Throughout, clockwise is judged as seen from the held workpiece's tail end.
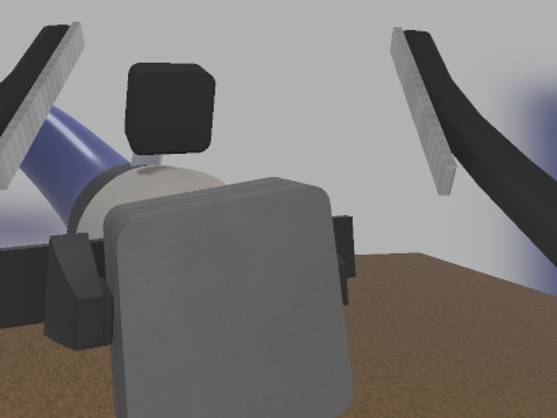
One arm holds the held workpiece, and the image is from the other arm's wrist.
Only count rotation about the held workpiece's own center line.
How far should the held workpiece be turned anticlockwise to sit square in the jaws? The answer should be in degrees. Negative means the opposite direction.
+6
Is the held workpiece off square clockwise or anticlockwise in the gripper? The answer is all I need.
Clockwise
